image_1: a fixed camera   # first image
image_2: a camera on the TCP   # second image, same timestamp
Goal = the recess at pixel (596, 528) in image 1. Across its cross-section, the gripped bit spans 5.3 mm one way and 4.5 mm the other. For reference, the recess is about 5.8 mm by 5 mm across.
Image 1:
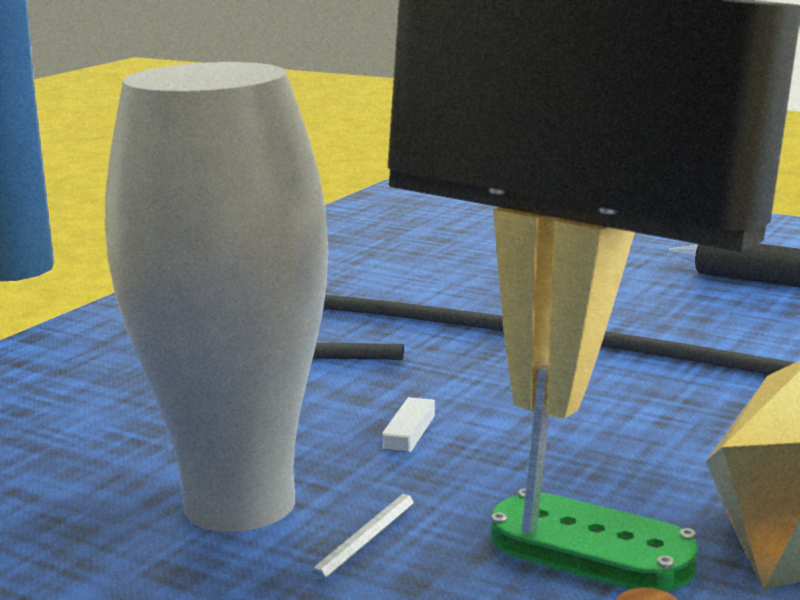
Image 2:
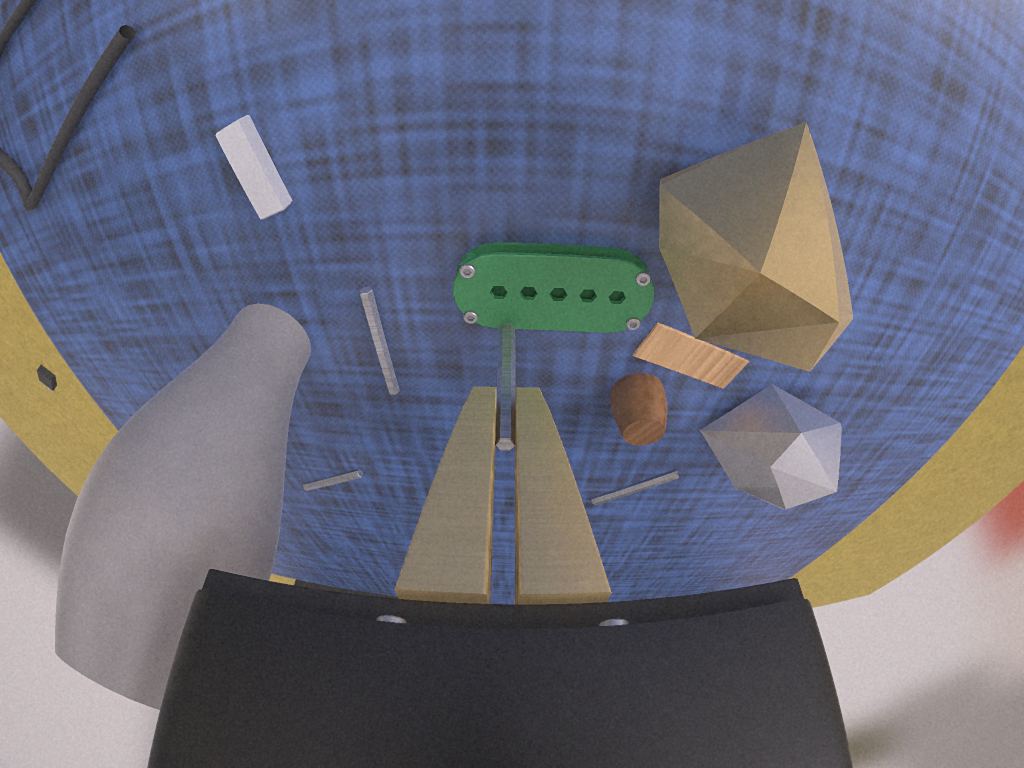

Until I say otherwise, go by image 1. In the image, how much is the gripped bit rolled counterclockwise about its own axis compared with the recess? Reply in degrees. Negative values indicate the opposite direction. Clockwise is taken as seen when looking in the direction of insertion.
-1
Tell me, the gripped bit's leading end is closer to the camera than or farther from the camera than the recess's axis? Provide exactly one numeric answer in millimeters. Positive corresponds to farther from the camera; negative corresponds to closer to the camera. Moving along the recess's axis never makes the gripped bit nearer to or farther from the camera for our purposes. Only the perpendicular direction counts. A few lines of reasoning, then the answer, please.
Image 1: tip at [528, 530], recess at [596, 528]
Image 2: tip at [507, 327], recess at [558, 294]
Let g be the gap along the axis, d the offset away from image 1's camera, and s the offset to the right in image 1
s ≈ -20.3 mm
In image 1 it looks -1.7 mm out along the axis: 0.87 g + 0.49 d + 0.01 s = -1.7
In image 2 it looks 10.2 mm out along the axis: 0.58 g - 0.77 d - 0.26 s = 10.2
Solving: g = 1.3 mm, d = -5.4 mm
=> -5.4
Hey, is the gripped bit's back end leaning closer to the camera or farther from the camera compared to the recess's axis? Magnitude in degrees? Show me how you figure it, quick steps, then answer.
Tip at [528, 530]
50 mm back along its center line: [545, 373]
If it were straight, that would be at [529, 378]
The difference has a component of 5.9 px farther from the camera
At about 1.34 px/mm, that's 5.9 / 1.34 = 4.4 mm
Its back end leans asin(4.4 / 50) = 5° that way, so its tip points closer to the camera
=> Farther, 5°
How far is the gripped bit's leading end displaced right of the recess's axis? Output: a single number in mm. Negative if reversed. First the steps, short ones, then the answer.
Tip at [528, 530], recess at [596, 528]
Gap along the axis ≈ 1.4 mm
Pushed straight in, it lands at [528, 534]
Its miss has a component of 67.4 px left
Scale that way ≈ 3.32 px/mm
Offset = 67.4 / 3.32 = 20.3 mm
=> -20.3
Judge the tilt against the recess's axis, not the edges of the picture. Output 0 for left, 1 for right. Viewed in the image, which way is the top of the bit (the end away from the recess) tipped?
1
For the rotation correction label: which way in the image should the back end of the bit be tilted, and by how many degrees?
Left, 5°
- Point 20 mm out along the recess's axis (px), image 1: [597, 469]
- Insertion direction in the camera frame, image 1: [0.03, 0.94, 0.34]
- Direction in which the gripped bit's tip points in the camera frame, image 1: [-0.07, 0.96, 0.26]
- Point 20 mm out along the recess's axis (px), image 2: [560, 335]
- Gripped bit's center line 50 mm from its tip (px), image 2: [505, 438]
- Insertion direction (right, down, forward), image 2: [0.05, -0.73, 0.68]
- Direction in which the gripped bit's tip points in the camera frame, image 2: [0.00, -0.64, 0.77]
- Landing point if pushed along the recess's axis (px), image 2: [507, 325]
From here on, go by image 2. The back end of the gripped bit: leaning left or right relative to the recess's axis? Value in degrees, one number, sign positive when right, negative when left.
3
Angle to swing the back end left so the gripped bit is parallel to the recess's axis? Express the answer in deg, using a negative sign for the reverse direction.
3
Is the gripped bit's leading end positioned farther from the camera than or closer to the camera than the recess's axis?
Farther
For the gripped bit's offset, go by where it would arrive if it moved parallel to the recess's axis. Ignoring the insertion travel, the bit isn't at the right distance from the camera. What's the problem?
It's too far from the camera.
